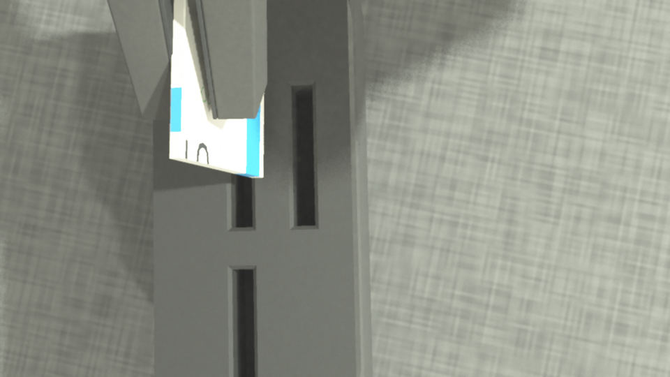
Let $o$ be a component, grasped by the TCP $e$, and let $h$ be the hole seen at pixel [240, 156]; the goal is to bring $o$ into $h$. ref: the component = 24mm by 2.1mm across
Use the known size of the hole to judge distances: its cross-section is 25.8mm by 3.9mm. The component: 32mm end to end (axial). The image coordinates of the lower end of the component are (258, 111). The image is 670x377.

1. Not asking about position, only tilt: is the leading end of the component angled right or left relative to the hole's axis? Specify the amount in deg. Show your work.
Leading end at (258, 111)
30 mm back along its center line: (183, 77)
If it were straight, that would be at (222, 76)
The difference has a component of 40.0 px left
At about 6.78 px/mm, that's 40.0 / 6.78 = 5.9 mm
Its back end leans asin(5.9 / 30) = 11° that way, so its leading end points right
Answer: right, 11 degrees
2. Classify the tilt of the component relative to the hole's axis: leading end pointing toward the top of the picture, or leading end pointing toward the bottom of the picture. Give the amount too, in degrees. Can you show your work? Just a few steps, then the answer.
Leading end at (258, 111)
30 mm back along its center line: (183, 77)
If it were straight, that would be at (222, 76)
The difference has a component of 0.6 px toward the top of the picture
At about 6.81 px/mm, that's 0.6 / 6.81 = 0.1 mm
Its back end leans asin(0.1 / 30) = 0° that way
Answer: 0 degrees
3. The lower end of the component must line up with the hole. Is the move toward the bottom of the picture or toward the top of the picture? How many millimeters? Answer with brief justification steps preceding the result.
Leading end at (258, 111), hole at (240, 156)
Gap along the axis ≈ 2.2 mm
Pushed straight in, it lands at (260, 113)
Its miss has a component of 43.1 px toward the top of the picture
Scale that way ≈ 5.43 px/mm
Offset = 43.1 / 5.43 = 7.9 mm
Answer: down, 7.9 mm
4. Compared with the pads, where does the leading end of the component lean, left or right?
right
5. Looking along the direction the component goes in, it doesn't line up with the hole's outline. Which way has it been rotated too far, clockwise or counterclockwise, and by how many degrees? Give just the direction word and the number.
clockwise 2
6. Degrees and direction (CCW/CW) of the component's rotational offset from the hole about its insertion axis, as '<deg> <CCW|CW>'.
2 CW
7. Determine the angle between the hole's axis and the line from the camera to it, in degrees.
13 degrees
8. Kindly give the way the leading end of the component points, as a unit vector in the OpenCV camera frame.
[0.28, 0.07, 0.96]
